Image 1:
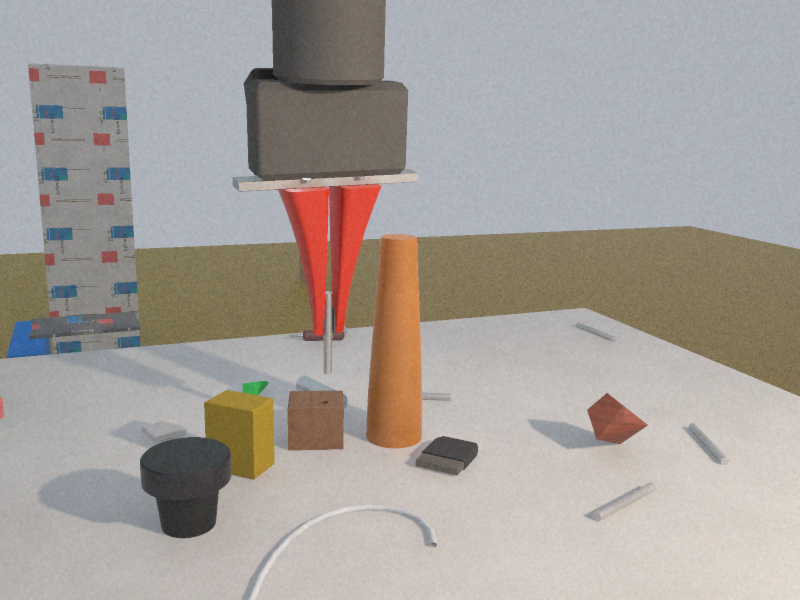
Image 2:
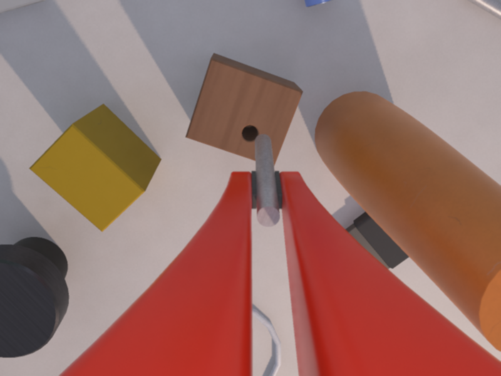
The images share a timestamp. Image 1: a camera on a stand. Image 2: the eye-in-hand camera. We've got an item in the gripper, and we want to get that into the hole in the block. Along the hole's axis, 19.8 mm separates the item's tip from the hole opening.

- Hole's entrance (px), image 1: (323, 401)
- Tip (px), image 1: (327, 372)
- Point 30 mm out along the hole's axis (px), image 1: (323, 359)
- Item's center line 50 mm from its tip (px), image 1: (328, 302)
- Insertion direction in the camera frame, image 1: [-0.03, 0.97, 0.24]
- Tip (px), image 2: (263, 141)
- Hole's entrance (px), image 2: (250, 133)
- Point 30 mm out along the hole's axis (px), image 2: (253, 153)
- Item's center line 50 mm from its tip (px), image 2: (267, 204)
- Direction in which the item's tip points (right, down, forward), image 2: [0.00, -0.41, 0.91]
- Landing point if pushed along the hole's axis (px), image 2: (260, 129)
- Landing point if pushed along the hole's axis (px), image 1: (327, 400)
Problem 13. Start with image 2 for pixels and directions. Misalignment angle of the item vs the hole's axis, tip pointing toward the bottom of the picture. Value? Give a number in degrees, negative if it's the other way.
-5
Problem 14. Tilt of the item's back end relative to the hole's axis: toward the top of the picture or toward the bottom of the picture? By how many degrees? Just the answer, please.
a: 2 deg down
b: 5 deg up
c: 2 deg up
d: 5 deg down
d
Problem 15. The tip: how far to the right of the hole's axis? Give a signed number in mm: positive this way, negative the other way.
4
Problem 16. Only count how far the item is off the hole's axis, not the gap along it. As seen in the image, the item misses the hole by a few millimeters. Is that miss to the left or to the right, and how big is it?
To the right, 4 mm
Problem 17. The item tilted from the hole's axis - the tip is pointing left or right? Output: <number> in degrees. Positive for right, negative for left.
2
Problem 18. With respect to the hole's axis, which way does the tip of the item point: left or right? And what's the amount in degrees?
Right, 2 deg
